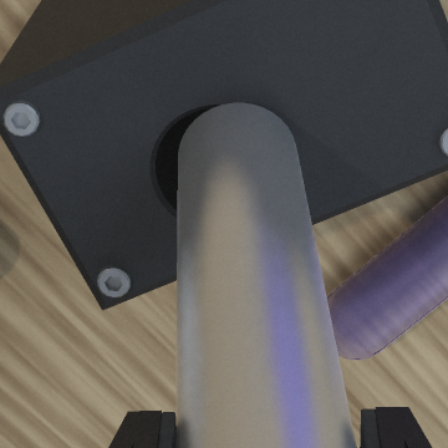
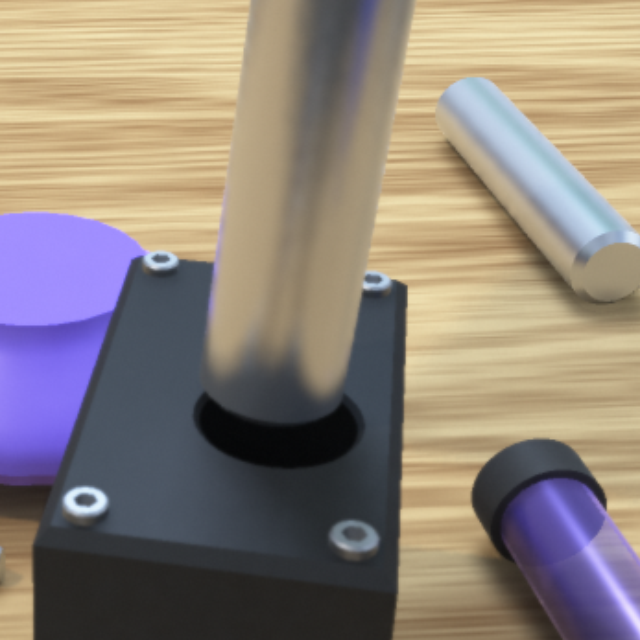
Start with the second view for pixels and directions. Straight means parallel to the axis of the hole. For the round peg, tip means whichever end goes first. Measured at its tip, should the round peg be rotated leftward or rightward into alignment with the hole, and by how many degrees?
Rightward, 4°
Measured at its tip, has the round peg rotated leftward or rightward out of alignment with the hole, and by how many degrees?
Leftward, 4°
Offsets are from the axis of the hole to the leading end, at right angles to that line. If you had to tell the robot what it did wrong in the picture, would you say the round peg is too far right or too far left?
I'd say it's too far left.
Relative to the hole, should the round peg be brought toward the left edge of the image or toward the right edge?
It should be brought toward the right edge.
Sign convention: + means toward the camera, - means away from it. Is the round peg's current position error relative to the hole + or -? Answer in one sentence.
The error is -.
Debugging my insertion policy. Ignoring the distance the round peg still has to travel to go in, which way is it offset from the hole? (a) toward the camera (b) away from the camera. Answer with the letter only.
b
